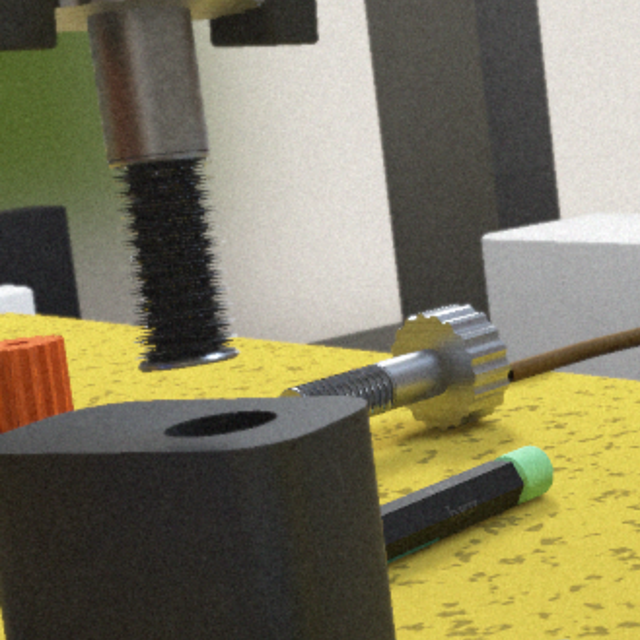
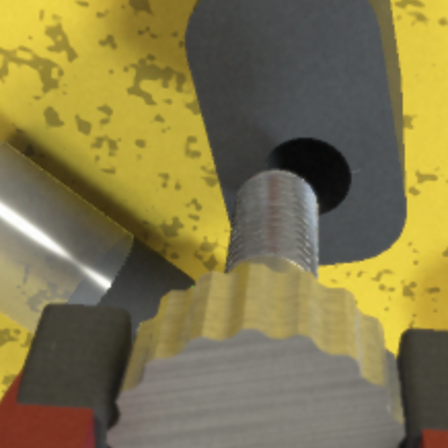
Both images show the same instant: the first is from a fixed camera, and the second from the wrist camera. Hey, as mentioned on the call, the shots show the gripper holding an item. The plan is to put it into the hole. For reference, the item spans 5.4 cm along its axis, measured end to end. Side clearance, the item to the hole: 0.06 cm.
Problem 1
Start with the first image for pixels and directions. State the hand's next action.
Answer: Swing the item's back end 4.9° towards the camera, pivoting on its tip. Shift the item 3 mm right and 3 mm away from the camera. Then push it straight in.

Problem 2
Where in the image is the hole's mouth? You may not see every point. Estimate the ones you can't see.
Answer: [221, 423]

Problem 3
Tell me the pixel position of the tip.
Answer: [189, 363]

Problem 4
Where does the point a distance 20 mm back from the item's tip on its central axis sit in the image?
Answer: [165, 198]

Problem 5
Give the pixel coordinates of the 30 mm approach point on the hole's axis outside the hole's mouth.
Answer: [188, 180]

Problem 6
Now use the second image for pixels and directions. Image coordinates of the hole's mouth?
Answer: [306, 177]

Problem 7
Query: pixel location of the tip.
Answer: [276, 206]

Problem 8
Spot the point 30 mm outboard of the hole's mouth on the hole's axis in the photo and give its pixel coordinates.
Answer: [292, 294]

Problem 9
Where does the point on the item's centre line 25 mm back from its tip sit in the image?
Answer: [269, 298]

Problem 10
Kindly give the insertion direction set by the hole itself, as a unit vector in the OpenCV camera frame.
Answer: [0.01, -0.55, 0.83]

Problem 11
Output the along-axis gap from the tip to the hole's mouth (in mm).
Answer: 8

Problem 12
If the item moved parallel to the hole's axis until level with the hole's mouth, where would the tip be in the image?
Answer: [280, 177]

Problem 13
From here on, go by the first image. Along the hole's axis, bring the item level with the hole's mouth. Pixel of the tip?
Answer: [198, 431]

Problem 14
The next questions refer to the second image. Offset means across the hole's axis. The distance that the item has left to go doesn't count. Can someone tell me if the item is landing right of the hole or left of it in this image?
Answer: It's landing left of it.
